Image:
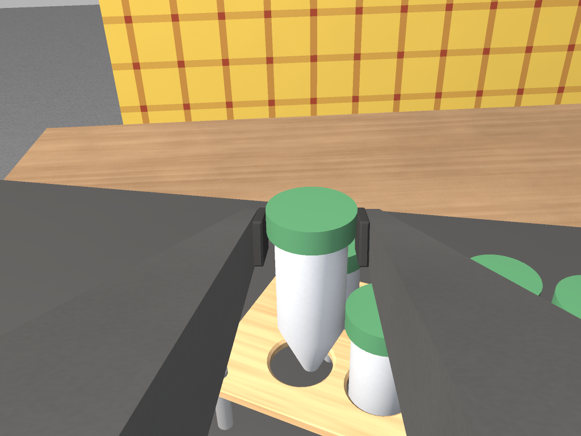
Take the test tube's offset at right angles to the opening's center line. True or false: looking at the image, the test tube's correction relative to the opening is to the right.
False
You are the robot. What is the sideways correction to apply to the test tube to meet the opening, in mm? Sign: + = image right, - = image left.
-2.8 mm
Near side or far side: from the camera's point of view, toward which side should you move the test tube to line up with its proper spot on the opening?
Far side
